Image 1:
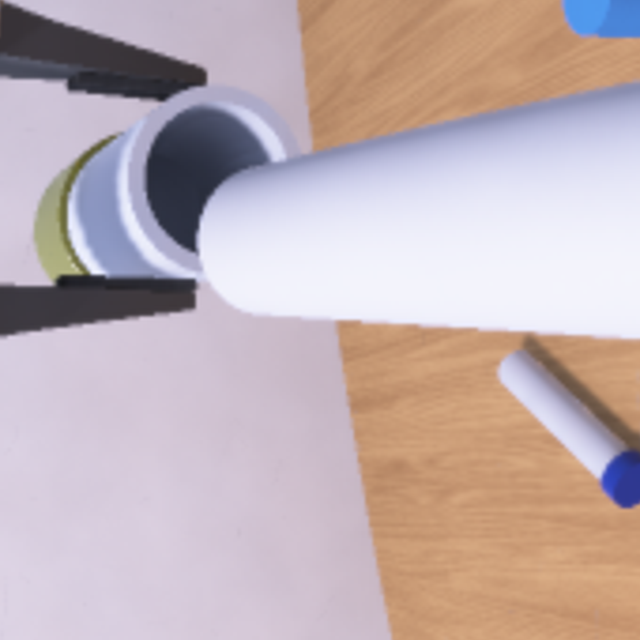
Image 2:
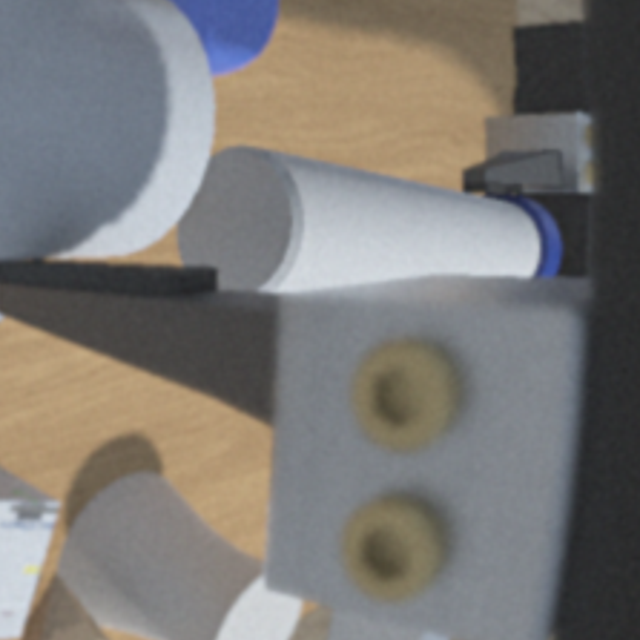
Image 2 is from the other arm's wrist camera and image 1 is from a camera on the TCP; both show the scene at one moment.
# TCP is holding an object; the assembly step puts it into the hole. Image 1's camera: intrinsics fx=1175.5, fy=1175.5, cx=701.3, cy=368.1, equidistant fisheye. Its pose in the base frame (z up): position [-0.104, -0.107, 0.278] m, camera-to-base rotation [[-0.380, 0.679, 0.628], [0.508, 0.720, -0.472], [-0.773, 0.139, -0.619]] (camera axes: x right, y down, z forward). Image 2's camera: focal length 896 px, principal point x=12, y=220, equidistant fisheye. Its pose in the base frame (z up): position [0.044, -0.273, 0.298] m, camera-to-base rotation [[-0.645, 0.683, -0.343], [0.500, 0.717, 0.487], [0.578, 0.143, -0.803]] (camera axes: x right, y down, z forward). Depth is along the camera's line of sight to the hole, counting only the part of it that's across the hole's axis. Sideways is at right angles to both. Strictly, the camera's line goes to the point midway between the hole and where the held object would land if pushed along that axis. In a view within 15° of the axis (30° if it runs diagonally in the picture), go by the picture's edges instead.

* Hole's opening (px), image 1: x=218, y=179
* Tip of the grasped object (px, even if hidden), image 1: x=264, y=240
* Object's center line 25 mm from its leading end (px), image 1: x=348, y=232
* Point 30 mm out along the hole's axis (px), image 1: x=296, y=144
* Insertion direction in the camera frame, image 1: [-0.66, -0.01, 0.75]
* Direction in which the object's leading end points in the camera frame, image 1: [-0.67, -0.06, 0.74]
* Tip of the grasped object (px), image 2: x=231, y=224
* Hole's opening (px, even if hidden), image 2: x=107, y=119
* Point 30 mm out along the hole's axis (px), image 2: x=279, y=138
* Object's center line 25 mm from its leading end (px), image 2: x=338, y=234
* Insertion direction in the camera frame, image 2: [-0.78, 0.00, -0.62]
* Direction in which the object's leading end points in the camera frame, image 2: [-0.77, -0.06, -0.64]
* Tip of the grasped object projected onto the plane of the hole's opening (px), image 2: x=107, y=225
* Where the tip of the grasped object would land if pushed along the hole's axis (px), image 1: x=216, y=253
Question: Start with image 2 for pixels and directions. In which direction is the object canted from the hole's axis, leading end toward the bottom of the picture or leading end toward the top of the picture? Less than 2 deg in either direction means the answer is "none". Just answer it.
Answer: Up
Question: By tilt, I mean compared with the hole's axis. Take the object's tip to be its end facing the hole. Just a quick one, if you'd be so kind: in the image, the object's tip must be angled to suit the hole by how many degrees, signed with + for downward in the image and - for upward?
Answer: +3.3°
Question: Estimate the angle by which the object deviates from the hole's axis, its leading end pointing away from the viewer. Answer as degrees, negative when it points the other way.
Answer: -0.8
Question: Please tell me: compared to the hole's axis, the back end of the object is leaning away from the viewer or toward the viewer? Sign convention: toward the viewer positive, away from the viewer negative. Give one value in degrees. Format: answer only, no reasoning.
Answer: -0.8
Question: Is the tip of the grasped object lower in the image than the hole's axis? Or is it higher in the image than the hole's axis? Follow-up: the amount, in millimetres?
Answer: Lower, 10.5 mm
